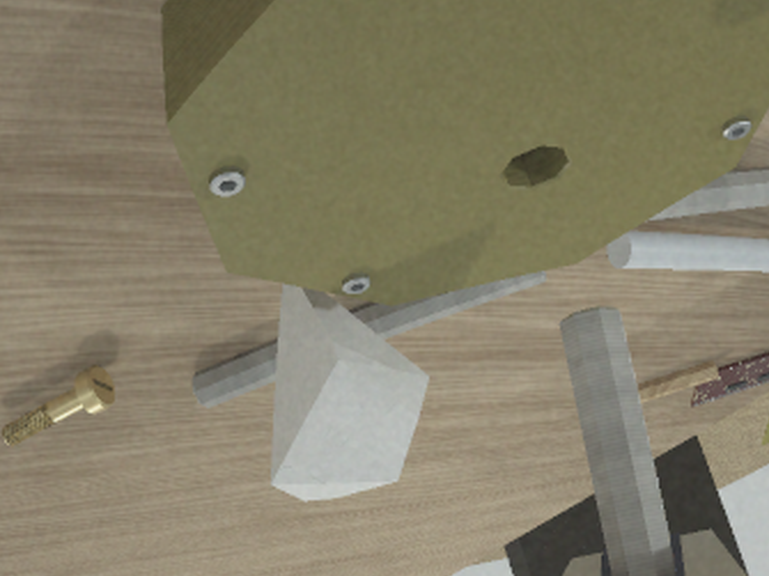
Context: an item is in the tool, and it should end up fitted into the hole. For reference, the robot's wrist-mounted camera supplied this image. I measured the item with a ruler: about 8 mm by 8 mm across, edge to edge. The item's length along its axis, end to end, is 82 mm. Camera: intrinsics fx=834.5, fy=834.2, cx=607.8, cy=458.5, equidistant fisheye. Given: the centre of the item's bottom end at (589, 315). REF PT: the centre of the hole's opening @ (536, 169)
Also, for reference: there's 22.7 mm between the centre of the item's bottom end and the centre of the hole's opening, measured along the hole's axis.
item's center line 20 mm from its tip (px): (621, 462)
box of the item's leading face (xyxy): [563, 306, 615, 323]
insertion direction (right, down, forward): [-0.32, -0.92, 0.22]
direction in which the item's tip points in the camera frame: [-0.21, -0.97, 0.09]
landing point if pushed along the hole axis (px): (539, 179)
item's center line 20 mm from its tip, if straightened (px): (640, 454)

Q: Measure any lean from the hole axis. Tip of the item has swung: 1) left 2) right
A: 2

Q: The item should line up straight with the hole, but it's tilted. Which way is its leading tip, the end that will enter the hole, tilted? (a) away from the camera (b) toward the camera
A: b

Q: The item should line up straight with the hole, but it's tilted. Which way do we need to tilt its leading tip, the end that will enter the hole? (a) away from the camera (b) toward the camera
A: a

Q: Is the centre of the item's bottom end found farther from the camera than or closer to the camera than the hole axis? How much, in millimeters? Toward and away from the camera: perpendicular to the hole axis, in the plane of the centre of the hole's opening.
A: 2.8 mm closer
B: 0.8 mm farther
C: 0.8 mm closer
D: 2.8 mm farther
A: D

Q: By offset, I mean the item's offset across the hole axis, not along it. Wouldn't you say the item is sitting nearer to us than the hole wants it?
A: No
